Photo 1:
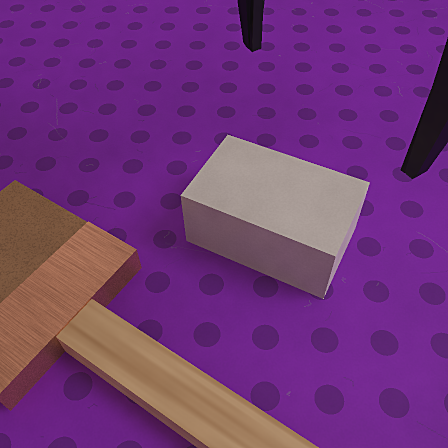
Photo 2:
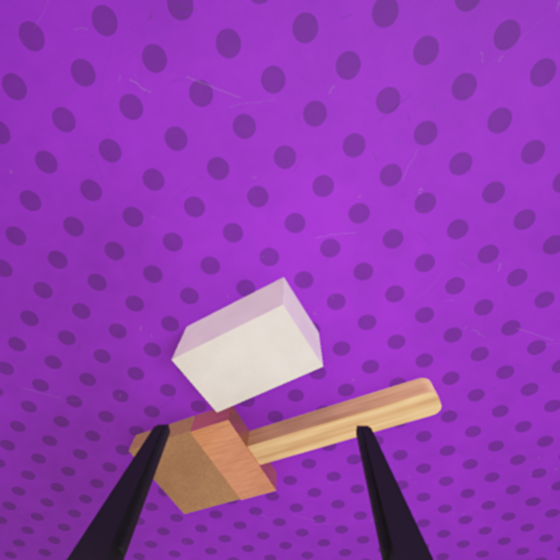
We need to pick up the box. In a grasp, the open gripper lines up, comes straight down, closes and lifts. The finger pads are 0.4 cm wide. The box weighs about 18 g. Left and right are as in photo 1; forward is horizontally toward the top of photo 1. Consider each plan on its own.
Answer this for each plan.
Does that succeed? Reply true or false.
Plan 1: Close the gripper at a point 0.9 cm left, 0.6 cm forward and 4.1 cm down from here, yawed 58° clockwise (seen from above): false
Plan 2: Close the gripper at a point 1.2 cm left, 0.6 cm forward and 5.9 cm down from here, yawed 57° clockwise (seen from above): true
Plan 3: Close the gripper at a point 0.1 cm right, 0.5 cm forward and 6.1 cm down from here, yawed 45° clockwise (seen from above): true
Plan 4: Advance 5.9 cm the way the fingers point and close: false
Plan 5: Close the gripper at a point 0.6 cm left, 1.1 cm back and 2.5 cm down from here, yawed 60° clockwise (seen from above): false
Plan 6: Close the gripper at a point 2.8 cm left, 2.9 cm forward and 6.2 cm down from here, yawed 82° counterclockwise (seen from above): false
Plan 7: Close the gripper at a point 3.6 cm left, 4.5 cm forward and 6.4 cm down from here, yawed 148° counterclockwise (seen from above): false
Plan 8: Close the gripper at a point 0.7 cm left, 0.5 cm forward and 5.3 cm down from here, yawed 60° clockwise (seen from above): true
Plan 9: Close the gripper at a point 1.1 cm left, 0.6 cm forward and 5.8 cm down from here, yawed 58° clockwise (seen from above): true
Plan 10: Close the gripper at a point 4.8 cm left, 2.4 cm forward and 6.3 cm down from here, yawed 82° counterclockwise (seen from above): false
